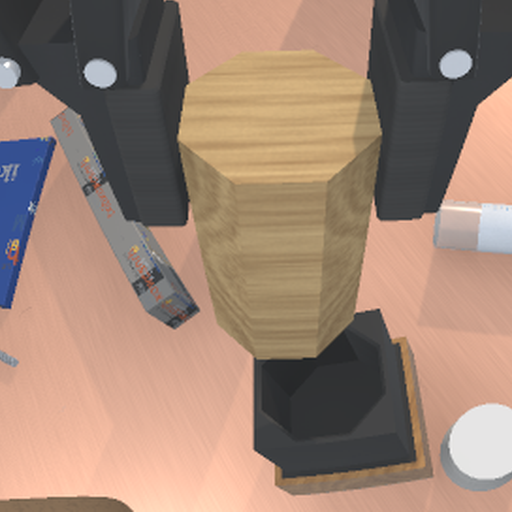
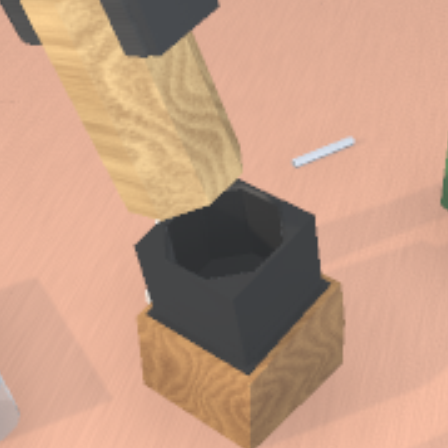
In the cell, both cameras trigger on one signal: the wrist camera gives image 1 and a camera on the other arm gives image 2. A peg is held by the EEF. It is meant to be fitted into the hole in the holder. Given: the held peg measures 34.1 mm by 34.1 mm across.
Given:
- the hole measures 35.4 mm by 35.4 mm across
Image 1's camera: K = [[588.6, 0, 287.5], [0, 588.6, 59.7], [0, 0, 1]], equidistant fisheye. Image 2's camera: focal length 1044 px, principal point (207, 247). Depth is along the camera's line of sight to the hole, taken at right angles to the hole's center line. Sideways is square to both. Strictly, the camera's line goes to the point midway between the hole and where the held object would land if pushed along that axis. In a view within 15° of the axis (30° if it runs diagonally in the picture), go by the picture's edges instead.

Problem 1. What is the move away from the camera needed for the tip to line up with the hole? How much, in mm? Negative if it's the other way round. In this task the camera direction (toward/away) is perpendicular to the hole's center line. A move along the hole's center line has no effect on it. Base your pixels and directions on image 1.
-10

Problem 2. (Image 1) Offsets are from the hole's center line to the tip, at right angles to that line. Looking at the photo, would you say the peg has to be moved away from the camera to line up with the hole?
No

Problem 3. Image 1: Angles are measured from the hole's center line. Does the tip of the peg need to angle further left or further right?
Further right

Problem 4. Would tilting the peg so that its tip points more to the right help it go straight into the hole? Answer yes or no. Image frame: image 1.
yes
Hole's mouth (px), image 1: (319, 379)
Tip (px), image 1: (284, 299)
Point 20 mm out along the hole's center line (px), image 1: (300, 353)
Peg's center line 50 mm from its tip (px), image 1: (280, 170)
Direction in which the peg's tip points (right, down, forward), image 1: [0.01, 0.80, 0.60]
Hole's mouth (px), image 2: (223, 230)
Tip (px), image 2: (184, 178)
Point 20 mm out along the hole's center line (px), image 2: (214, 183)
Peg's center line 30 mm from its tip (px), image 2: (143, 89)
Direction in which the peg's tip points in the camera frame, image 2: [0.36, 0.75, 0.56]
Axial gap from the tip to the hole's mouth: 32 mm
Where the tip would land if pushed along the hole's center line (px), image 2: (202, 253)
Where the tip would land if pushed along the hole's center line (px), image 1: (315, 346)
